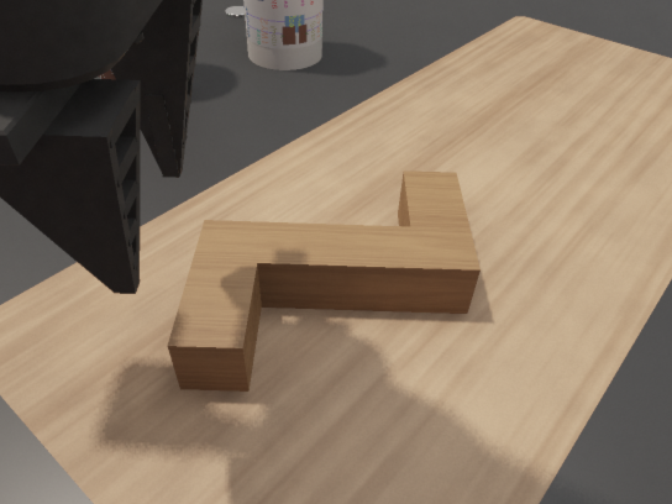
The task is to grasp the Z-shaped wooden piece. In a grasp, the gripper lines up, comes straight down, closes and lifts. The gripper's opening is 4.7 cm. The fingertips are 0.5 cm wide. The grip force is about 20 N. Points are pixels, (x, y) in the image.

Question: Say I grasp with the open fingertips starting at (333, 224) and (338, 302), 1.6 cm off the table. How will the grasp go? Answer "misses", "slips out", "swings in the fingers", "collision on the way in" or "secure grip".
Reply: secure grip
